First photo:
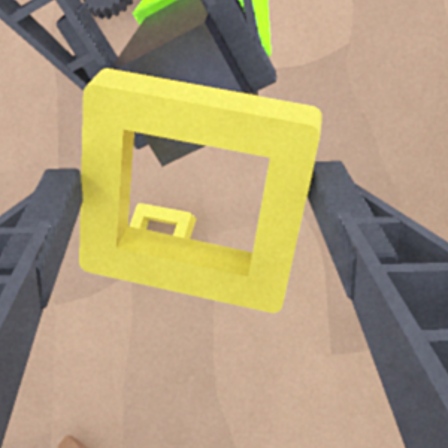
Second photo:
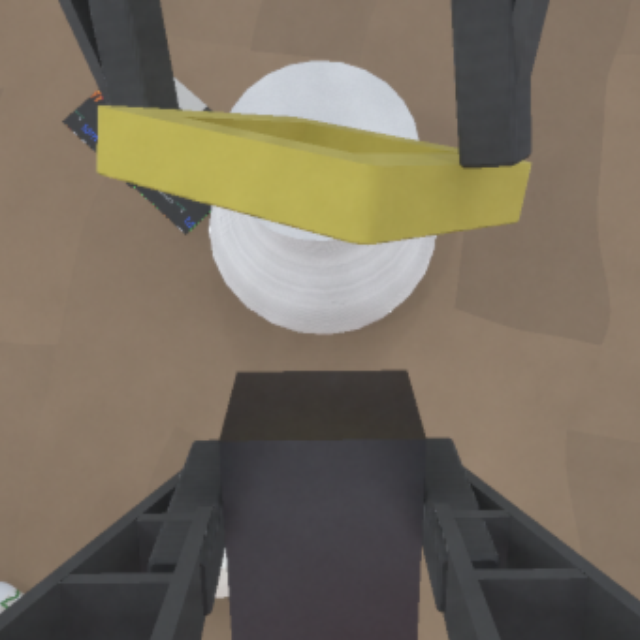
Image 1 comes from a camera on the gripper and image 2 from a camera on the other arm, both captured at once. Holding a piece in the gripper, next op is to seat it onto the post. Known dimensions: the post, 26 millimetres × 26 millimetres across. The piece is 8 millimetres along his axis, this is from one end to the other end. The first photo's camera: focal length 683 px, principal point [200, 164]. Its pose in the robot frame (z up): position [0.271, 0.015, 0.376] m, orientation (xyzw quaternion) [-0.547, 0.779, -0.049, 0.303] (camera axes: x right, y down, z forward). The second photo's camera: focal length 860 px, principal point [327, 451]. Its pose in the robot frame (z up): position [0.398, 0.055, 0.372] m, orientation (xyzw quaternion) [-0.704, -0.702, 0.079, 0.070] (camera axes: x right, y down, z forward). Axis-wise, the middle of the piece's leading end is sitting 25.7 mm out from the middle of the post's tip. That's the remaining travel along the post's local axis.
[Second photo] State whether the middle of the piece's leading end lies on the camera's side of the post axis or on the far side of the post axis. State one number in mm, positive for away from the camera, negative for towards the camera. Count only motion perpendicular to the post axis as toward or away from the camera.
10.8

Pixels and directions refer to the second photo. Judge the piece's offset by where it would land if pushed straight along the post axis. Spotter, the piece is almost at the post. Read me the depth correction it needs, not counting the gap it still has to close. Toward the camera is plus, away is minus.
+10.8 mm
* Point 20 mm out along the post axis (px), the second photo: [320, 257]
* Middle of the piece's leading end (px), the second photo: [317, 198]
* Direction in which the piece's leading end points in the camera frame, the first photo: [0.20, -0.47, 0.86]
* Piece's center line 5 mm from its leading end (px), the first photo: [191, 197]
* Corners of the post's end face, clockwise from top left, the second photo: [236, 371], [407, 370], [426, 439], [218, 441]
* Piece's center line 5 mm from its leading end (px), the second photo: [322, 161]
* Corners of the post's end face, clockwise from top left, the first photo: [105, 75], [204, 22], [258, 120], [162, 167]
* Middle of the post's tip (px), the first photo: [182, 98]
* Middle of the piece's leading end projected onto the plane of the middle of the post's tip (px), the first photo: [206, 136]
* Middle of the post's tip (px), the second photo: [322, 402]
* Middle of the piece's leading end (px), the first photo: [196, 184]

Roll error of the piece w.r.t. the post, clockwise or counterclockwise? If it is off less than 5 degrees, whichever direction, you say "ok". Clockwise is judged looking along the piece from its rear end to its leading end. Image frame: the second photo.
Clockwise

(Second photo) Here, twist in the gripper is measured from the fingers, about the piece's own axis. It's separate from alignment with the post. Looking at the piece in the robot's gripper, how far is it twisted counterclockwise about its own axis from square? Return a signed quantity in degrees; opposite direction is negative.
-7
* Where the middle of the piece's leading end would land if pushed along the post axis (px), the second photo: [319, 375]
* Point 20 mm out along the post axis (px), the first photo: [172, 130]

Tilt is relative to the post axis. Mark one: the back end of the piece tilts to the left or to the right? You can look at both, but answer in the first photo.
left

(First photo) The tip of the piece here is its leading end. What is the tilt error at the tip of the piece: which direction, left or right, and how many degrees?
Right, 6°
